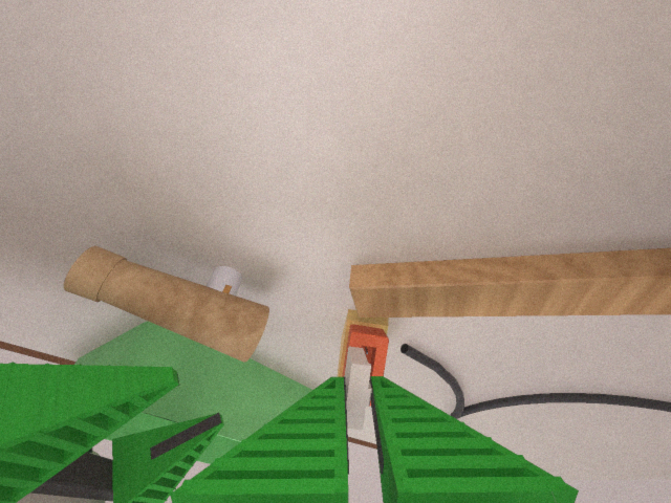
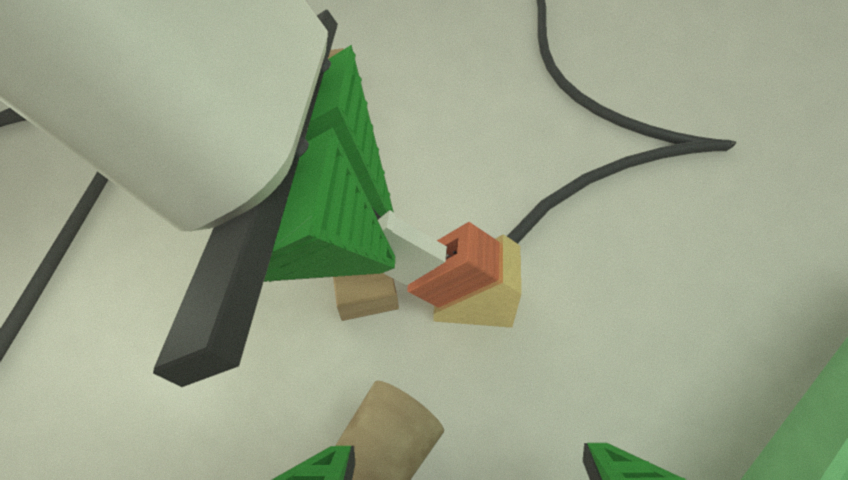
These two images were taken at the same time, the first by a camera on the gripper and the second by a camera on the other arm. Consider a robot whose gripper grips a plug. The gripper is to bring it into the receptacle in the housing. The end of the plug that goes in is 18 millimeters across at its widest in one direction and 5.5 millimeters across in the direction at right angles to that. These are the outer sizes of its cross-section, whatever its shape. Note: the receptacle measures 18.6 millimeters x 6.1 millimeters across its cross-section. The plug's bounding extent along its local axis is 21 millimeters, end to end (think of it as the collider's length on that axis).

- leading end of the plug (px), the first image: (352, 370)
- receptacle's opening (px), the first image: (365, 370)
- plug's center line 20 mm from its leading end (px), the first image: (356, 394)
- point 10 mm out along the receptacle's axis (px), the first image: (367, 381)
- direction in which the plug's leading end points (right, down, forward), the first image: [-0.01, 0.04, 1.00]
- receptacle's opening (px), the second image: (436, 257)
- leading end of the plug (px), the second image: (426, 266)
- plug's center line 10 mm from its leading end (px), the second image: (400, 252)
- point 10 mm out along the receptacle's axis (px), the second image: (412, 242)
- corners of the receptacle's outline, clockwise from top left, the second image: (418, 260), (458, 237), (457, 253), (416, 276)
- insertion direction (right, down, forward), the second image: [0.74, 0.45, 0.49]
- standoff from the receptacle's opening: 3.3 mm
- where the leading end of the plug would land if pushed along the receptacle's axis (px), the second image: (435, 271)
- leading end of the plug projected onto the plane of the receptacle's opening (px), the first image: (352, 367)

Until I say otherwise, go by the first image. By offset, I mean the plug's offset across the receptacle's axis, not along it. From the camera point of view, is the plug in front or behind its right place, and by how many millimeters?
In front, 1.9 mm

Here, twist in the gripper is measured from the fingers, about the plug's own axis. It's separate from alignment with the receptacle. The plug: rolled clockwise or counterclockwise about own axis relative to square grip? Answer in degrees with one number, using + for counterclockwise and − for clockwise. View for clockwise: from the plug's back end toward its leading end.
-9

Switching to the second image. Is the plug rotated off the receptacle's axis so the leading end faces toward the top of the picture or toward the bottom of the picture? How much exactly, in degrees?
up, 1°
